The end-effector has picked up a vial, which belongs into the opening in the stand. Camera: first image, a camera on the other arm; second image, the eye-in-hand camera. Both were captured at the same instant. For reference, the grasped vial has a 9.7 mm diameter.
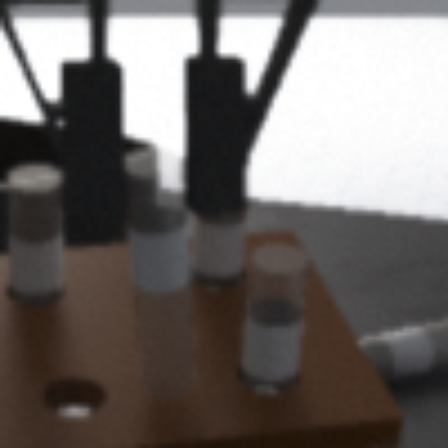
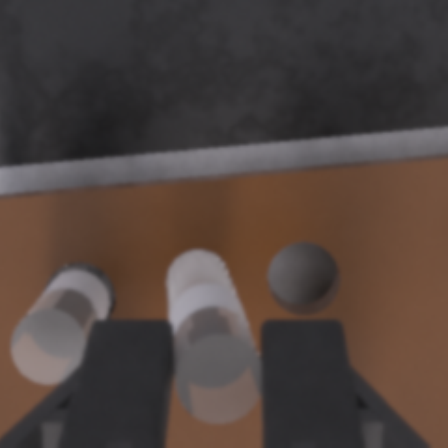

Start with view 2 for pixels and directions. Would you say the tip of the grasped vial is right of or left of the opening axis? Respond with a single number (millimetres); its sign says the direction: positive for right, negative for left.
-16
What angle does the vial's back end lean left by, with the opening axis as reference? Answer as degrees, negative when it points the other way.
-6
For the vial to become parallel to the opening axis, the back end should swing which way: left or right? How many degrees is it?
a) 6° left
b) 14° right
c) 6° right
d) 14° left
a
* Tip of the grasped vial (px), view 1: (169, 383)
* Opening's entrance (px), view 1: (74, 395)
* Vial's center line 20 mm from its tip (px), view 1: (161, 285)
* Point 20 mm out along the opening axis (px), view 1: (75, 296)
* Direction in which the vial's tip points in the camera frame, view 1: [0.08, 0.74, 0.66]
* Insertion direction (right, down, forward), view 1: [-0.02, 0.75, 0.67]
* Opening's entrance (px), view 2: (303, 278)
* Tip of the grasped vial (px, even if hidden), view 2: (197, 280)
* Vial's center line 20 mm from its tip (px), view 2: (206, 317)
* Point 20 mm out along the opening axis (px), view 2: (313, 313)
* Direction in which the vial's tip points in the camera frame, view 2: [-0.10, 0.04, 0.99]
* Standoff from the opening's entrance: 1 mm
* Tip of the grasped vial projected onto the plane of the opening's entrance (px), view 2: (198, 278)
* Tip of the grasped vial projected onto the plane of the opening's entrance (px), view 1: (168, 390)
